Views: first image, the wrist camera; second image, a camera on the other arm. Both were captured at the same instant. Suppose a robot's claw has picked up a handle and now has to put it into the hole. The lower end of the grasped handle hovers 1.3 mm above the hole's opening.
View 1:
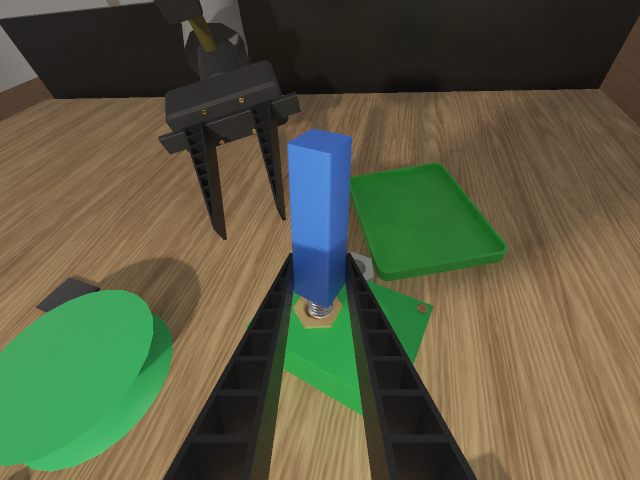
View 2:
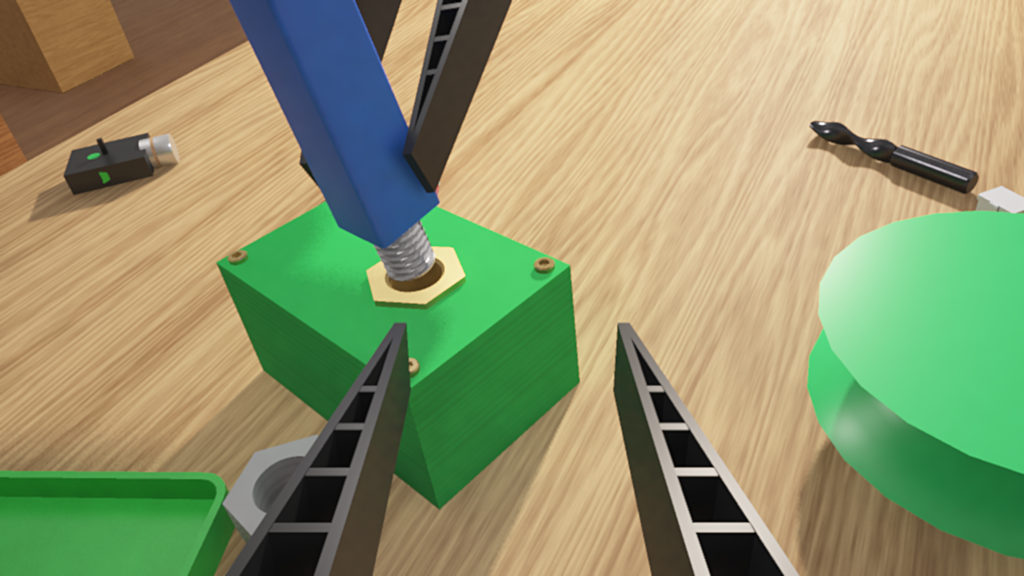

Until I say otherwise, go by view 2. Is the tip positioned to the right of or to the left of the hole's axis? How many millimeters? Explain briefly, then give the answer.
Tip at (411, 264), hole at (414, 273)
Gap along the axis ≈ 1.3 mm
Pushed straight in, it lands at (412, 268)
Its miss has a component of 1.4 px left
Scale that way ≈ 3.32 px/mm
Offset = 1.4 / 3.32 = 0.4 mm
Answer: left, 0.4 mm
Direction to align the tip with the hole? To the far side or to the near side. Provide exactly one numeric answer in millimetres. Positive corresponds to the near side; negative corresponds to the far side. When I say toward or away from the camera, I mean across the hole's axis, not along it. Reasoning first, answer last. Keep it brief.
View 2: tip at (411, 264), hole at (414, 273)
View 1: tip at (320, 308), hole at (317, 306)
Let g be the gap along the axis, d the offset away from view 2's camera, and s the offset to the right in view 2
s ≈ -0.4 mm
In view 2 it looks 2.8 mm out along the axis: 0.82 g + 0.58 d = 2.8
In view 1 it looks -1.7 mm out along the axis: 0.52 g - 0.82 d - 0.24 s = -1.7
Solving: g = 1.3 mm, d = 3.0 mm
Answer: +3.0
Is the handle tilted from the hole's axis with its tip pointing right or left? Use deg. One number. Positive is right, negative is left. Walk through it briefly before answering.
Tip at (411, 264)
50 mm back along its center line: (348, 125)
If it were straight, that would be at (374, 112)
The difference has a component of 28.5 px left
At about 3.86 px/mm, that's 28.5 / 3.86 = 7.4 mm
Its back end leans asin(7.4 / 50) = 9° that way, so its tip points right
Answer: +9
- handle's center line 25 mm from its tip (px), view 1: (320, 281)
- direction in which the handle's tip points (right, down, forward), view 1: [0.00, 0.77, 0.64]
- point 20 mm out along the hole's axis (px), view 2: (401, 217)
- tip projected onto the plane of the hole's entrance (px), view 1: (320, 309)
